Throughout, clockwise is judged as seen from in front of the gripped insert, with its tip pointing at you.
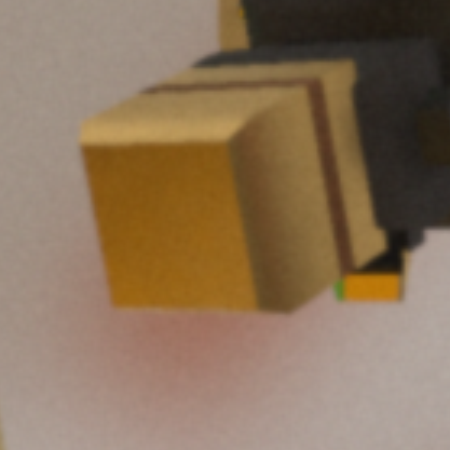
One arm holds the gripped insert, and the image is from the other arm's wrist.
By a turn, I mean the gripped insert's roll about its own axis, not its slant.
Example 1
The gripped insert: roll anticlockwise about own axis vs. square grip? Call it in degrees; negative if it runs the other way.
15
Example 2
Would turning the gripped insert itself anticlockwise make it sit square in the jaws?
No
